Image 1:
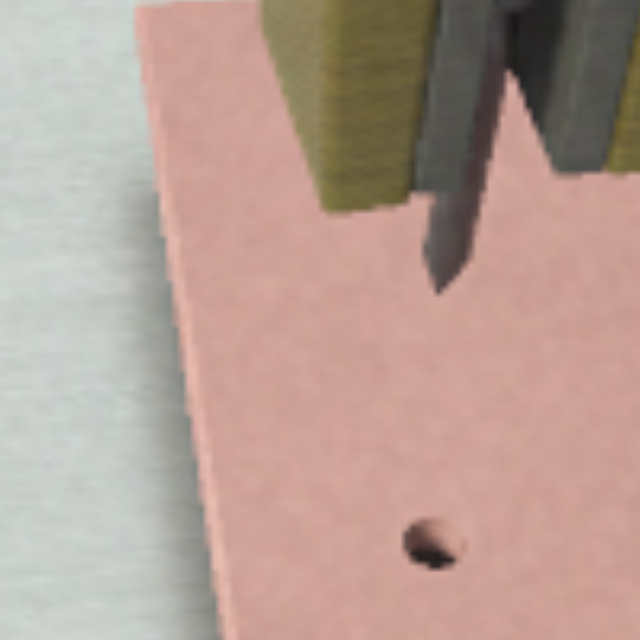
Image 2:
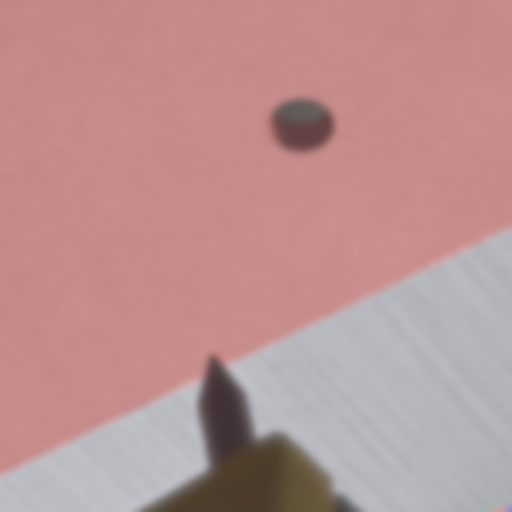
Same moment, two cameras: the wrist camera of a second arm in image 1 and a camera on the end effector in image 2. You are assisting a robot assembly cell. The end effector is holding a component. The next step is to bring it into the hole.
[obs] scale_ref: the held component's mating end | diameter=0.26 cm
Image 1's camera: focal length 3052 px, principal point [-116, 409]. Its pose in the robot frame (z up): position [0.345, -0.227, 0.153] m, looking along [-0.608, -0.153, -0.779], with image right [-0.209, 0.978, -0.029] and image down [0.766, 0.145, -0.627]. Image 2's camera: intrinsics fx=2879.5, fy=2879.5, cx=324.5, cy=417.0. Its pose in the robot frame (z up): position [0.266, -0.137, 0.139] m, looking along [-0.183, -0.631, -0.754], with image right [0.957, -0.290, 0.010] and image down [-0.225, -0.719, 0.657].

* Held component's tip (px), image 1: [438, 291]
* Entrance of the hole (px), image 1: [434, 543]
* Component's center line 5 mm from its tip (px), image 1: [448, 240]
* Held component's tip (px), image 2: [212, 357]
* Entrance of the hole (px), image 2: [301, 125]
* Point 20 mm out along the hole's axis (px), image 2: [303, 368]
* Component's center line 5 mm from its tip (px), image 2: [225, 418]
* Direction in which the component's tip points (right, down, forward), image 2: [-0.16, -0.61, 0.78]
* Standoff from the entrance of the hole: 15.1 mm
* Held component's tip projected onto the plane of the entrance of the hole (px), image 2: [218, 177]
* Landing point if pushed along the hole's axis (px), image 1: [409, 464]
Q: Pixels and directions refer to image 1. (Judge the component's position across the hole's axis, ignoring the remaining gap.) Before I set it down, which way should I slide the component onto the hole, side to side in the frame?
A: Right
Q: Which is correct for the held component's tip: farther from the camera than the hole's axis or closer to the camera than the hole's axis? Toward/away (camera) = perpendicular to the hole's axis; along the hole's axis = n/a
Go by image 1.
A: Farther
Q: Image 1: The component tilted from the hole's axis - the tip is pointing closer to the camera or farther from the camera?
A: Farther
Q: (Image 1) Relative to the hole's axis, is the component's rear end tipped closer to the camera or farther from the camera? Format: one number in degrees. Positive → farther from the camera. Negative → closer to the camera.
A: -8.8
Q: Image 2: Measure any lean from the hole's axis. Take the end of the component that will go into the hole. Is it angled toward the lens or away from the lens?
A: Away from the lens
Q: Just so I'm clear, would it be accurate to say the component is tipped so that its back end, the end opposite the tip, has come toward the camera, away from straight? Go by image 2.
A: Yes
